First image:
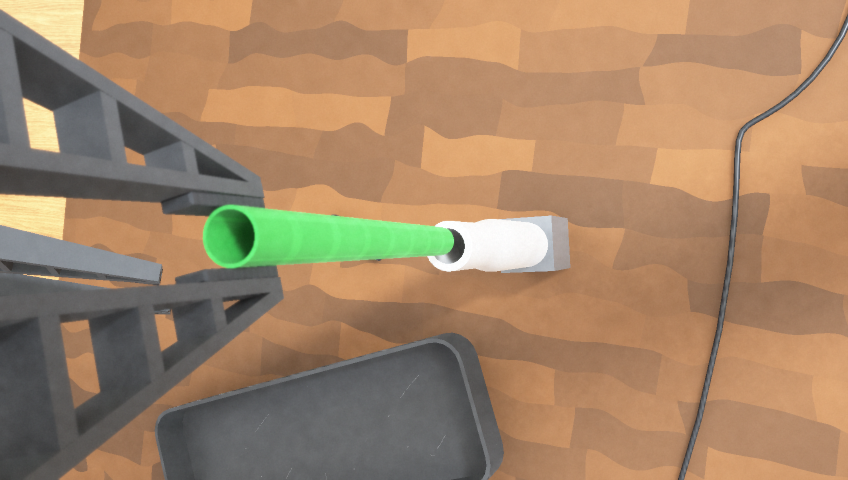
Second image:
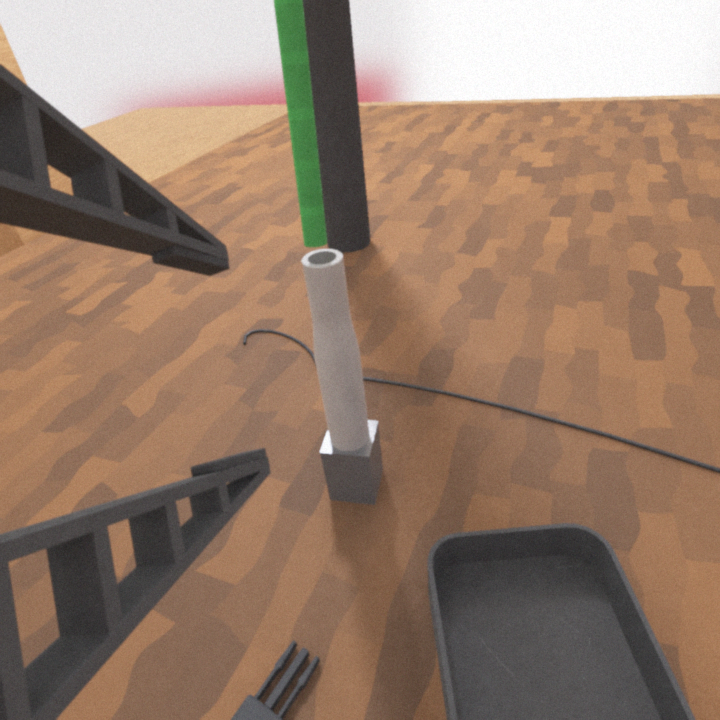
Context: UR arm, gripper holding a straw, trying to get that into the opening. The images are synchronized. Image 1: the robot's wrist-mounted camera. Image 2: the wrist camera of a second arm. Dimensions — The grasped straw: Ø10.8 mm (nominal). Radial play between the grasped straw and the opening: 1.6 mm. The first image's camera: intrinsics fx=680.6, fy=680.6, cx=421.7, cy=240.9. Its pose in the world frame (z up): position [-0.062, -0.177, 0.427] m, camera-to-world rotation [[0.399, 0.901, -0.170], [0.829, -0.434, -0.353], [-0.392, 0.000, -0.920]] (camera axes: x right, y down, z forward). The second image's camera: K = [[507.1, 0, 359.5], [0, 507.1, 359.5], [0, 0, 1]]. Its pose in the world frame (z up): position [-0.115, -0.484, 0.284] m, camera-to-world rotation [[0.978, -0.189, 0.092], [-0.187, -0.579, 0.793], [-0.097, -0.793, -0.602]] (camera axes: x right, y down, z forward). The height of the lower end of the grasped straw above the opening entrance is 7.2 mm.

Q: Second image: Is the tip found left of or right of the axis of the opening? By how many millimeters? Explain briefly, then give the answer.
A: Tip at (315, 243), opening at (322, 257)
Gap along the axis ≈ 7.2 mm
Pushed straight in, it lands at (317, 257)
Its miss has a component of 4.2 px left
Scale that way ≈ 2.12 px/mm
Offset = 4.2 / 2.12 = 2.0 mm
So: 2.0 mm left
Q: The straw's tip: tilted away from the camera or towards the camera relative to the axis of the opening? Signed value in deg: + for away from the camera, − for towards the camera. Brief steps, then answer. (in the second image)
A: Tip at (315, 243)
50 mm back along its center line: (302, 126)
If it were straight, that would be at (297, 128)
The difference has a component of 3.3 px away from the camera
At about 0.55 px/mm, that's 3.3 / 0.55 = 6.0 mm
Its back end leans asin(6.0 / 50) = 7° that way, so its tip points towards the camera
So: -7
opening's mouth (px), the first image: (447, 246)
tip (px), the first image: (440, 241)
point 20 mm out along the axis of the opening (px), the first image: (428, 246)
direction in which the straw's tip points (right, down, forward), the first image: [0.27, 0.01, 0.96]
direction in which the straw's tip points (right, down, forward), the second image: [0.07, 0.86, 0.50]
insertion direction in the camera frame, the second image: [0.10, 0.79, 0.60]
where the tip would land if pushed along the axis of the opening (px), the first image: (446, 241)
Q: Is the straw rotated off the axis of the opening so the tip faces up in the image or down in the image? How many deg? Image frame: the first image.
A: 0°
